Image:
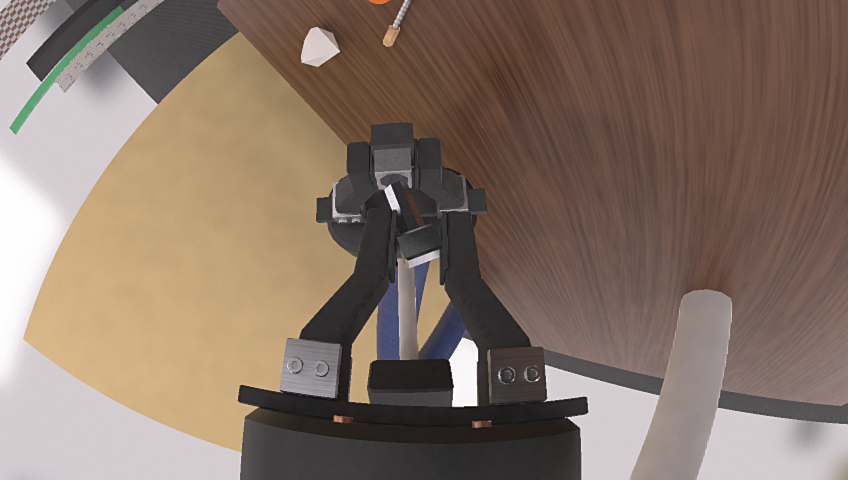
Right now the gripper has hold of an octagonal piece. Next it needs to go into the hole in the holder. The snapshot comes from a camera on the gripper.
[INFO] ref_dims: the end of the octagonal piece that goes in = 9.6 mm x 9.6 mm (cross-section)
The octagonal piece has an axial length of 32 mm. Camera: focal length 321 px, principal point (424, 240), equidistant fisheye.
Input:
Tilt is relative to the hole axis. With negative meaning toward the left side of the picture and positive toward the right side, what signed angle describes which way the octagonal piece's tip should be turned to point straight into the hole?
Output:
+18°
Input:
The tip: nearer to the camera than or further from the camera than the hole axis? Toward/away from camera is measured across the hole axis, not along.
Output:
Further
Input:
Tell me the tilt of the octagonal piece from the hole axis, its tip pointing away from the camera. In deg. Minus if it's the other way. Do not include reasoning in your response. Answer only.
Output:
0
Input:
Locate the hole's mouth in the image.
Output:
(394, 180)
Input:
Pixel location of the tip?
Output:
(395, 187)
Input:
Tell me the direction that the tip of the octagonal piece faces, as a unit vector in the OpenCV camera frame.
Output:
[-0.37, -0.89, 0.27]
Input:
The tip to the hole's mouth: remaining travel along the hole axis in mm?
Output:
2.1 mm
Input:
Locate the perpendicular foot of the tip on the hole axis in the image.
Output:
(394, 185)
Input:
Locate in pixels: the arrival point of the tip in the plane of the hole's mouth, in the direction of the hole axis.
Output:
(395, 182)
